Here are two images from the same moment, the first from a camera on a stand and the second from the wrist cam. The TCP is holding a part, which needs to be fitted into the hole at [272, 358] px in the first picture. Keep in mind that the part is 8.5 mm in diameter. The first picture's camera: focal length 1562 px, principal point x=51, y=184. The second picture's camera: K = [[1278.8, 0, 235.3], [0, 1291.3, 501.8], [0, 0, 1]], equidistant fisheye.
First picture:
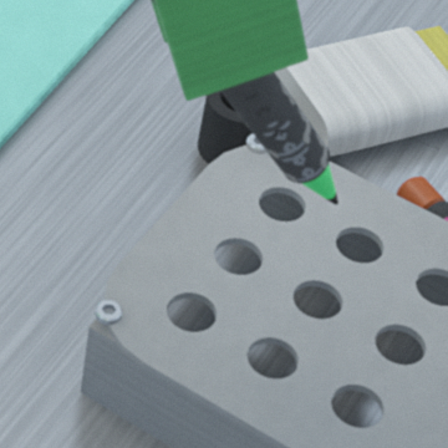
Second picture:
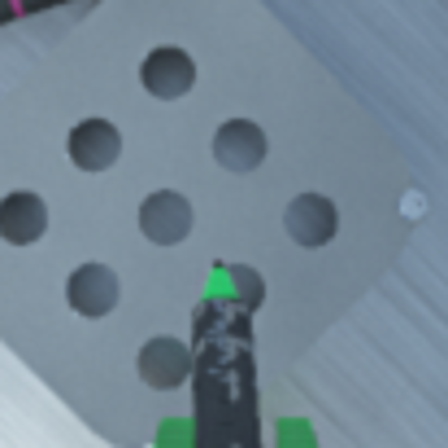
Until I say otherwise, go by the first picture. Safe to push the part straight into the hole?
Not yet. Tilt the part's tail end 28.3 degrees right and 19.4 degrees farther from the camera, pivoting on its leading end. Move the part 3.4 mm left and 5.9 mm closer to the camera. Then slide it straight in.
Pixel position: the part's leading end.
x=336, y=202
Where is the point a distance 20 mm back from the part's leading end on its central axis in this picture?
x=293, y=143
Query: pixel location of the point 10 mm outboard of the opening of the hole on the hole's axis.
x=281, y=325
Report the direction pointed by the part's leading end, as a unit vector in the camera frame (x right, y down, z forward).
[0.49, 0.50, 0.72]
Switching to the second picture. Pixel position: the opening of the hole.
x=237, y=291
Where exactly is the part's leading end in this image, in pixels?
x=218, y=261
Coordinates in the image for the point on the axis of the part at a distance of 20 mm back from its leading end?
x=222, y=346
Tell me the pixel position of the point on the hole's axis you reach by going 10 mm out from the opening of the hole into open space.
x=238, y=293
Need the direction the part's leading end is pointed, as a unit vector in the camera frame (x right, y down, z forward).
[-0.04, -0.71, 0.70]
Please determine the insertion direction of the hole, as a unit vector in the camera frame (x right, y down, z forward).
[-0.02, -0.20, 0.98]
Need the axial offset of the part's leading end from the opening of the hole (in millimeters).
39.0
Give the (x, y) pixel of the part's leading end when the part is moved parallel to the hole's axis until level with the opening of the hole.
x=217, y=258
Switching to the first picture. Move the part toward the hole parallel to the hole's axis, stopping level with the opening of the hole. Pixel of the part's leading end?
x=296, y=339
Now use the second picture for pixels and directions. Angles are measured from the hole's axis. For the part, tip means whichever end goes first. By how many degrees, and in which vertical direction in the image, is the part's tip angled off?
33.9° up
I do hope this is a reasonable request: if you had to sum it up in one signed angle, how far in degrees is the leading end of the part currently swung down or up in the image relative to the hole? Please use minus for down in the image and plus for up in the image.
+33.9°
